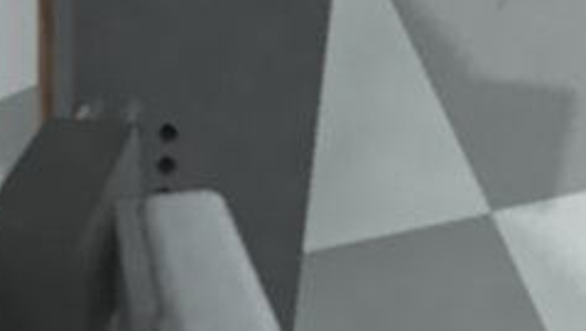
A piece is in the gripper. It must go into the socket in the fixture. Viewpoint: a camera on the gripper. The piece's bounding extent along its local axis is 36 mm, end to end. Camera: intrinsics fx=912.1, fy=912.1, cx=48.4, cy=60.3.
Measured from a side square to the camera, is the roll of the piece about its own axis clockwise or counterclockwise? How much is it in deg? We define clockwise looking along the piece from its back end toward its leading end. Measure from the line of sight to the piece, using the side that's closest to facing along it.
26 deg counterclockwise
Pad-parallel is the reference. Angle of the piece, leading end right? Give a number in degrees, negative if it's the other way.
+19
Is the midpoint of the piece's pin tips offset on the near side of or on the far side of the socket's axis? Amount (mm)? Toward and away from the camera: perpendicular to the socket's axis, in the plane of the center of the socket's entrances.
7.9 mm to the near side
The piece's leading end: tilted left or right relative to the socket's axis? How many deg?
19 deg right
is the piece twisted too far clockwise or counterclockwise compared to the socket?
counterclockwise
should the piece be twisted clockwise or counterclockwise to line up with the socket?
clockwise
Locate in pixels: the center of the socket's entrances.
[148, 166]
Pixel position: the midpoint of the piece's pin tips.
[115, 139]
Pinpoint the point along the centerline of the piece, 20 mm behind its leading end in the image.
[76, 215]
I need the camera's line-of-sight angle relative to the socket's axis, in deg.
30
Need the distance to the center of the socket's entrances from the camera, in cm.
13.1 cm
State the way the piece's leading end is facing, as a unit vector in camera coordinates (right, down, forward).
[0.29, -0.36, 0.89]
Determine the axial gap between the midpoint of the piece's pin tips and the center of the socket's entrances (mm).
4.2
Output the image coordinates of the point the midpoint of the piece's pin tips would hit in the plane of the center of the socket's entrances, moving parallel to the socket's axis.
[111, 125]
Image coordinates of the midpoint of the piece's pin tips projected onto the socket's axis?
[153, 181]
